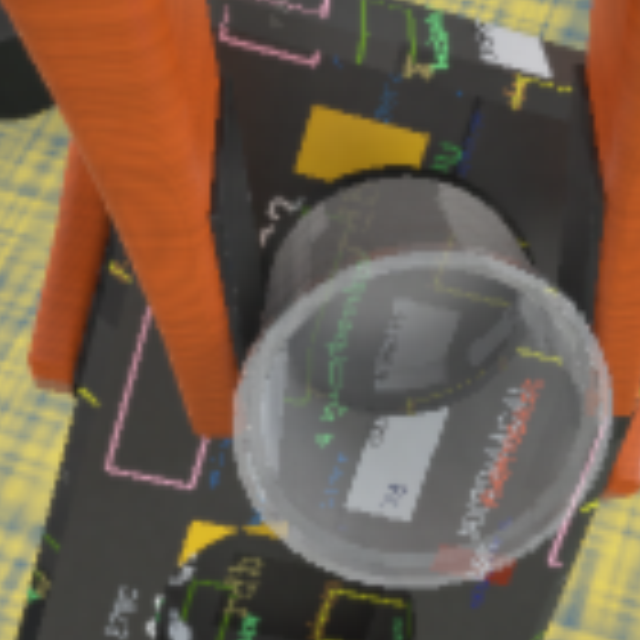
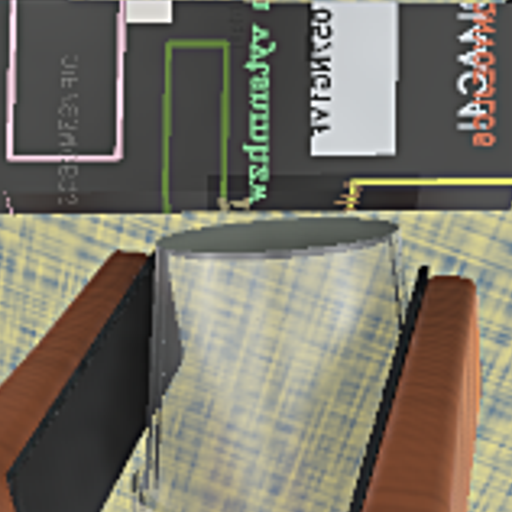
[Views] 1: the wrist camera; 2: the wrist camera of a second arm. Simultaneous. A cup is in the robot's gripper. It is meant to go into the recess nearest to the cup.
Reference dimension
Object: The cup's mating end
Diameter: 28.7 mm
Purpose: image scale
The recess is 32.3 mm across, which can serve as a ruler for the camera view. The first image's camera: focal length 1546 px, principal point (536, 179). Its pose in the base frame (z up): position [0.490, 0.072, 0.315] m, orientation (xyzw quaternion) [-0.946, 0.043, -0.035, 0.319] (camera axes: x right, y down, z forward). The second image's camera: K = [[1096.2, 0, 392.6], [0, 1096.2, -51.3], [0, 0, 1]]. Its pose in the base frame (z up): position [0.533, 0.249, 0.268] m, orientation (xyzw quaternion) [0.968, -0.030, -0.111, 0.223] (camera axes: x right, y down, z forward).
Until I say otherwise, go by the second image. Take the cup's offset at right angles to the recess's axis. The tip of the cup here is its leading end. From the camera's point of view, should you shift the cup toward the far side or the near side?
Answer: The far side

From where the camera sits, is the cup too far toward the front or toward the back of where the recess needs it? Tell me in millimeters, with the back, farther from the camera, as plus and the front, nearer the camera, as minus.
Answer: -2.8 mm
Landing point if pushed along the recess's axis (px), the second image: (280, 177)
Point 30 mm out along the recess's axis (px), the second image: (282, 427)

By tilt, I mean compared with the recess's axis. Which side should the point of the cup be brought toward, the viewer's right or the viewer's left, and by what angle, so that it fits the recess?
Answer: The viewer's right, 3.0°
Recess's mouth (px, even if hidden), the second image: (286, 174)
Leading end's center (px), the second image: (279, 233)

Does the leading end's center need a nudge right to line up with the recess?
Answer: Yes

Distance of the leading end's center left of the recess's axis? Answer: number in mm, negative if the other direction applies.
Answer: 0.7
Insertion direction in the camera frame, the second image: [0.01, -1.00, 0.06]
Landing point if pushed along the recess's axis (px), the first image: (397, 272)
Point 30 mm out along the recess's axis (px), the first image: (404, 438)
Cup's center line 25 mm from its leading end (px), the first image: (423, 409)
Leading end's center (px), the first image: (398, 299)
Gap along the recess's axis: 6.5 mm
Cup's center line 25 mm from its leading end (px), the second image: (287, 454)
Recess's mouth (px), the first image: (396, 295)

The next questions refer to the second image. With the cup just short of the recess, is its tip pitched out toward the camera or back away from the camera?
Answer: Back away from the camera

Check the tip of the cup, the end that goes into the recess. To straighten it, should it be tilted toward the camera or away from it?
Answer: Toward the camera
